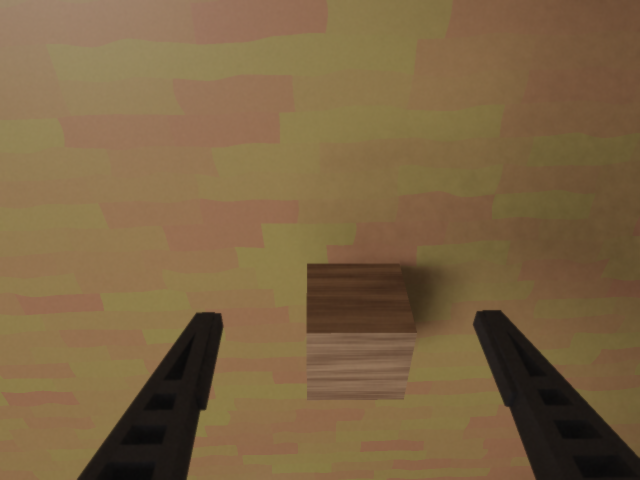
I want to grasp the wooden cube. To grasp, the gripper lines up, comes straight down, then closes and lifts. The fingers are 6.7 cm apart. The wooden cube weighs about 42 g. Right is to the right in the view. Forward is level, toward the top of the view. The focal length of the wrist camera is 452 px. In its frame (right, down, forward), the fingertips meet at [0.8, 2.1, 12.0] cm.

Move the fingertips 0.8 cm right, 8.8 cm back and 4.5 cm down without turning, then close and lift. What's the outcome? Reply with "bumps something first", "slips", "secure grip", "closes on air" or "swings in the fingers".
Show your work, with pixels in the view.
Open fingertips: [279, 382] and [424, 380]
Their height above the table: 2.7 cm
Way in: clear.
Between the pads: nothing. They close 0.4 cm to the side of it.
Answer: closes on air
